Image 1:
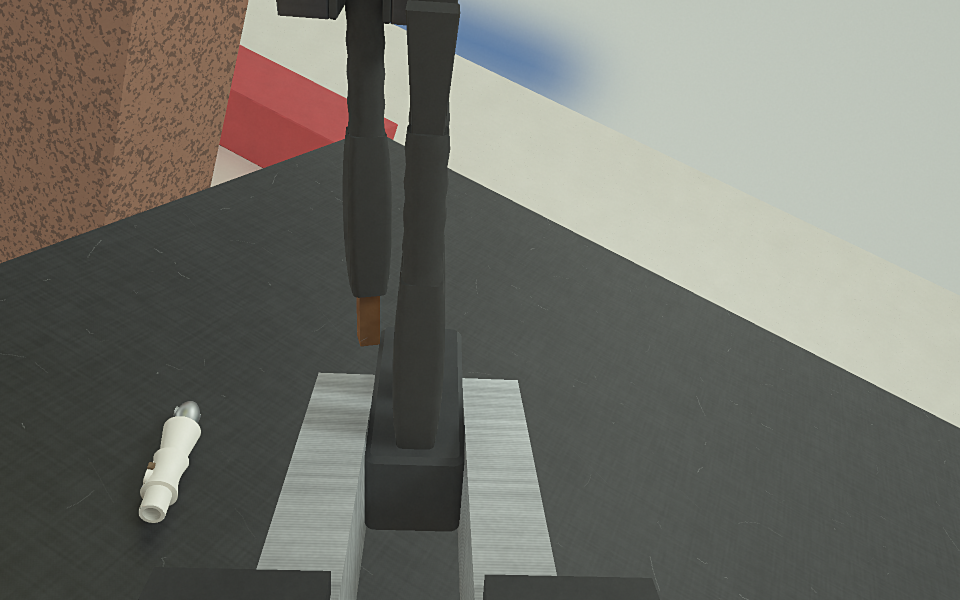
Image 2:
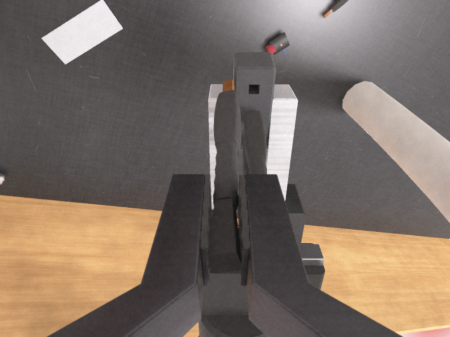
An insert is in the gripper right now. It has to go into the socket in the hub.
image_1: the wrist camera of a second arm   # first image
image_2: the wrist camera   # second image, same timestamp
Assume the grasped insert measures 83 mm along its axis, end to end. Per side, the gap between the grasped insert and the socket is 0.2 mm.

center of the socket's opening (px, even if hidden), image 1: [420, 350]
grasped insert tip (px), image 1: [368, 340]
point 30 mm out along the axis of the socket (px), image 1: [425, 213]
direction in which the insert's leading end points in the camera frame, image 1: [-0.06, 0.86, 0.50]
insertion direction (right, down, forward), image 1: [-0.07, 0.86, 0.50]
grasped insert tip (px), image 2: [228, 84]
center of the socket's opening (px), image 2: [254, 89]
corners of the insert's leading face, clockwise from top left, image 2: [222, 81], [232, 79], [234, 87], [225, 89]
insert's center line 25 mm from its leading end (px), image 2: [228, 116]
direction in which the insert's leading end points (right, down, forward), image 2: [0.02, -0.65, 0.76]
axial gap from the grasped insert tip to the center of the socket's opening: 0.4 mm
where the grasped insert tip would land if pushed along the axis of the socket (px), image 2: [228, 84]
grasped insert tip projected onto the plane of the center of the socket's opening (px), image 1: [368, 342]

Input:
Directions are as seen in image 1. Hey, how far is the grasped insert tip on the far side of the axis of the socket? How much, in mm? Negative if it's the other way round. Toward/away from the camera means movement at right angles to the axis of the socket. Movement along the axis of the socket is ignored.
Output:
2.8

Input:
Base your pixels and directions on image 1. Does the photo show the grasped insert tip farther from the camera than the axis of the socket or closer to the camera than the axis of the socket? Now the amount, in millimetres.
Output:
2.8 mm farther

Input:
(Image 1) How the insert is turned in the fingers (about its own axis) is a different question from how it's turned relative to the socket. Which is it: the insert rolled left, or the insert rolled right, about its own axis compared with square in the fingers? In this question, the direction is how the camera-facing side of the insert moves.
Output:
right

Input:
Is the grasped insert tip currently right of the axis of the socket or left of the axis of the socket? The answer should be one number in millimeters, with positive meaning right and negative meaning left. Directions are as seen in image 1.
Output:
-10.3

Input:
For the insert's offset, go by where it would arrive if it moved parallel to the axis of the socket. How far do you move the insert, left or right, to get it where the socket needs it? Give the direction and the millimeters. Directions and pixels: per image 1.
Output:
10.3 mm right

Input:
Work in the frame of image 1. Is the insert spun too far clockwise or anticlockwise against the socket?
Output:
anticlockwise

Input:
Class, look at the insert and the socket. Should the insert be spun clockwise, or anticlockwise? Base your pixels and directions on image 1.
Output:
clockwise

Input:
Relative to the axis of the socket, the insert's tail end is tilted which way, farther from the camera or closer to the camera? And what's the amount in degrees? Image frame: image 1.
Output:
0°
